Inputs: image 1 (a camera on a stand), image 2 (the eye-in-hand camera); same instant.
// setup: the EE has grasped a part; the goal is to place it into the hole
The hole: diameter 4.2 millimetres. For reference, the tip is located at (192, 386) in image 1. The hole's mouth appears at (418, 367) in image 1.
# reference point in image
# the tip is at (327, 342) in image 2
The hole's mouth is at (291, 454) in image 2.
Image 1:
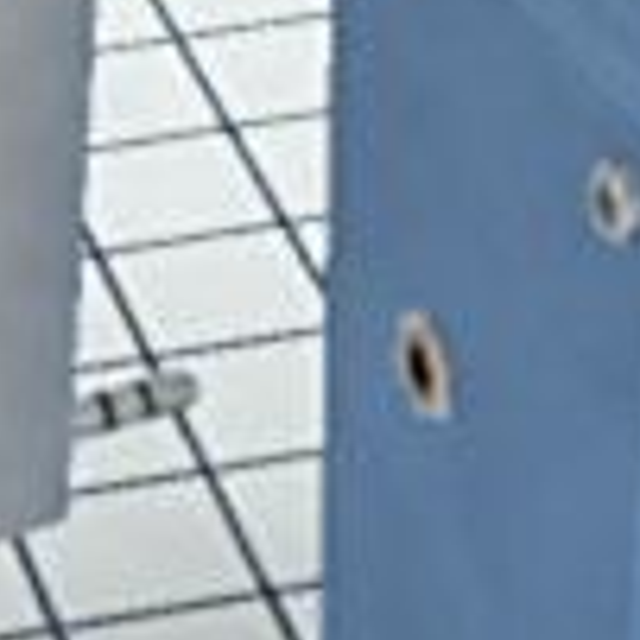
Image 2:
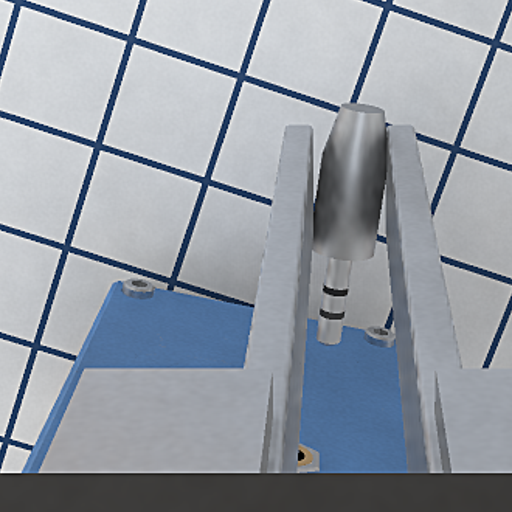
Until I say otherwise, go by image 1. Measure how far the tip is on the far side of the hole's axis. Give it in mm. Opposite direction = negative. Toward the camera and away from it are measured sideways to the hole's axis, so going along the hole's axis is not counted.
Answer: -1

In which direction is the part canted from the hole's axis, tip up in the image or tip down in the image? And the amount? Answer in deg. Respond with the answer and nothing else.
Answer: 3° up

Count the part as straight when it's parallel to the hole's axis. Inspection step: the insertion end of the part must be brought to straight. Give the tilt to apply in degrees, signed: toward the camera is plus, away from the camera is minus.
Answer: 4°

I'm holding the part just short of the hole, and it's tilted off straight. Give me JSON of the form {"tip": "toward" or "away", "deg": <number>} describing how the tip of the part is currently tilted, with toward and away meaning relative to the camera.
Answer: {"tip": "away", "deg": 4}

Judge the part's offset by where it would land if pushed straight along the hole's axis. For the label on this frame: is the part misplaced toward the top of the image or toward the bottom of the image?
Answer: Top

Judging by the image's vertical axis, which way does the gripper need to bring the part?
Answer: Down
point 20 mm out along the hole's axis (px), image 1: (192, 422)
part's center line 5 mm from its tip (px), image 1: (136, 402)
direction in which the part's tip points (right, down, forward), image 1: [0.93, -0.26, 0.25]
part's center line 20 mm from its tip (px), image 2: (347, 208)
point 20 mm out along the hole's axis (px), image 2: (319, 330)
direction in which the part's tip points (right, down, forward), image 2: [-0.14, 0.96, 0.23]
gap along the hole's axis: 19 mm
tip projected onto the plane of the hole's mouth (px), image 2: (299, 464)
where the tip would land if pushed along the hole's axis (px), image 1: (413, 332)

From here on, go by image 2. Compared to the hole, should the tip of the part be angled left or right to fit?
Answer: Left.
